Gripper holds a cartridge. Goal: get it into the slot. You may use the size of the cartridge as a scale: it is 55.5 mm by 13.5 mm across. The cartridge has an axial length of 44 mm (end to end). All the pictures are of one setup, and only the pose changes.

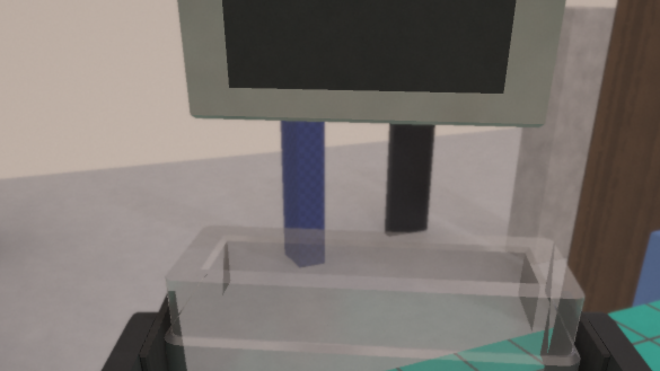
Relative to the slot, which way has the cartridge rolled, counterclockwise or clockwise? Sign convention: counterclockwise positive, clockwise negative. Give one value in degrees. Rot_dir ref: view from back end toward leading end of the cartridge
-1
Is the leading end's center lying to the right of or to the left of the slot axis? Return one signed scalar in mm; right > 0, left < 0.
-2.0
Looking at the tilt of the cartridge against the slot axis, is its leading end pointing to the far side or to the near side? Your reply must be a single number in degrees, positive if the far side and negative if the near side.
2
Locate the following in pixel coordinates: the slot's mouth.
[372, 257]
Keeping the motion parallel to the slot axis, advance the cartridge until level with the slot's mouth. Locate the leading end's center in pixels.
[361, 250]
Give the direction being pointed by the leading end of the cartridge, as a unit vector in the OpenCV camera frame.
[0.00, 0.86, 0.52]

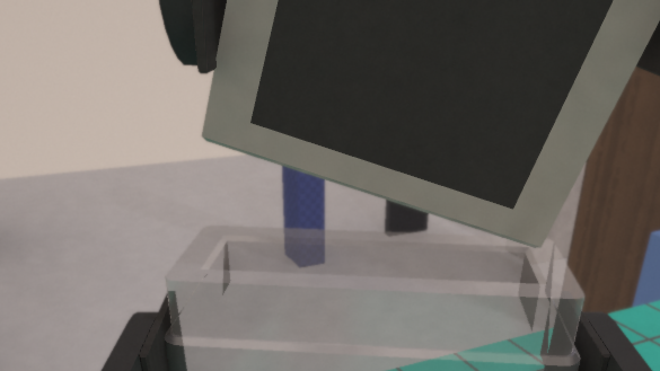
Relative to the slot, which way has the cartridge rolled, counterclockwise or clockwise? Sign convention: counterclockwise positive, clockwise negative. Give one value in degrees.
0
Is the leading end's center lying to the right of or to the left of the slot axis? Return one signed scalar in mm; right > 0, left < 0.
0.0
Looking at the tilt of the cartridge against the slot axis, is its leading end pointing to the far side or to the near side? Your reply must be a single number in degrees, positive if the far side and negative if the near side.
2
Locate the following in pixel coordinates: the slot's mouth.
[372, 257]
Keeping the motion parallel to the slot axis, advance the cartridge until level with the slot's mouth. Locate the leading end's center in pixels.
[371, 264]
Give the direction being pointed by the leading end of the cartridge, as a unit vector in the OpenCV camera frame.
[-0.29, 0.81, 0.51]

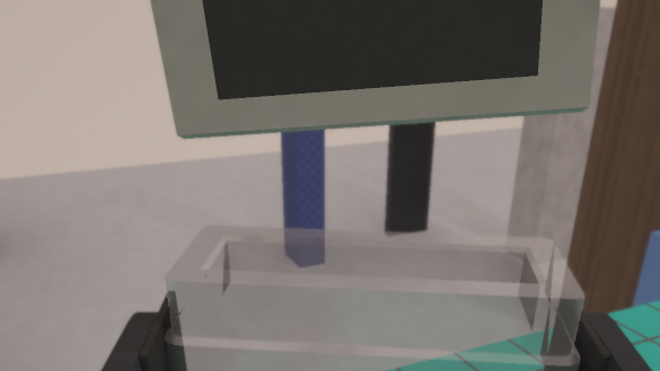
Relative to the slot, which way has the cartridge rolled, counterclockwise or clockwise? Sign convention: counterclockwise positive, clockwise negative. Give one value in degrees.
0
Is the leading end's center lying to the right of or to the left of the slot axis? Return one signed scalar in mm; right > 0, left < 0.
-0.1
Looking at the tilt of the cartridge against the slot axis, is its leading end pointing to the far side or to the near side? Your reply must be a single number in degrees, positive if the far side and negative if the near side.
0
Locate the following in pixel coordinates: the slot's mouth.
[372, 257]
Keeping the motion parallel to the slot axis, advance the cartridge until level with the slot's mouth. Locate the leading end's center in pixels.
[370, 283]
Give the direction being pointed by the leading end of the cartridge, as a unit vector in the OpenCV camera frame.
[0.08, 0.88, 0.47]

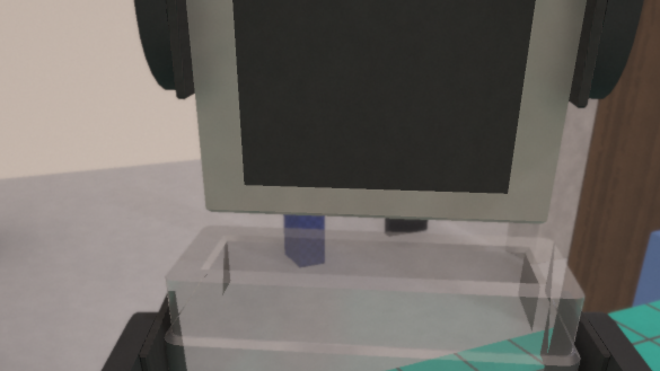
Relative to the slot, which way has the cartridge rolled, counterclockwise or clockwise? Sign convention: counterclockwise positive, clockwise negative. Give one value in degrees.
0
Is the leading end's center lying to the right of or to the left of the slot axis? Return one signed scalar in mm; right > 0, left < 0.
0.0
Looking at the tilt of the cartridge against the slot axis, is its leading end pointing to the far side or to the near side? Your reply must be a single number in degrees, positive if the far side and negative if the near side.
0
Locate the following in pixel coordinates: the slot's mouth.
[372, 257]
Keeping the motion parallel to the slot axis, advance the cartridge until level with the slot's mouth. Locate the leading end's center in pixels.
[372, 257]
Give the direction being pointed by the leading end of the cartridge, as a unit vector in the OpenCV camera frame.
[-0.01, 0.87, 0.48]

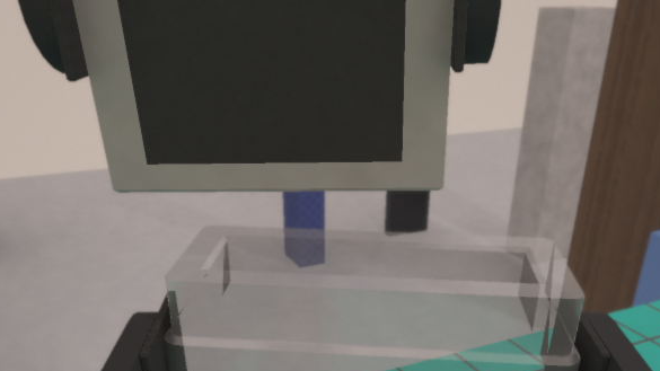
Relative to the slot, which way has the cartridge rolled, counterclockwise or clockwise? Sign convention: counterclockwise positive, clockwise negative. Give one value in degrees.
1
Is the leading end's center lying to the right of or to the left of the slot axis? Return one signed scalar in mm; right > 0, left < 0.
-16.3
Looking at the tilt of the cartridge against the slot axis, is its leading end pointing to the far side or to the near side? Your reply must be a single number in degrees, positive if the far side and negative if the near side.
1
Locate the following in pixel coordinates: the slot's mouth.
[372, 257]
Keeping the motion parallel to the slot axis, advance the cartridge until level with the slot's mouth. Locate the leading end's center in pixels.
[283, 248]
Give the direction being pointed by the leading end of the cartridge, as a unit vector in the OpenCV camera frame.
[0.03, 0.87, 0.50]
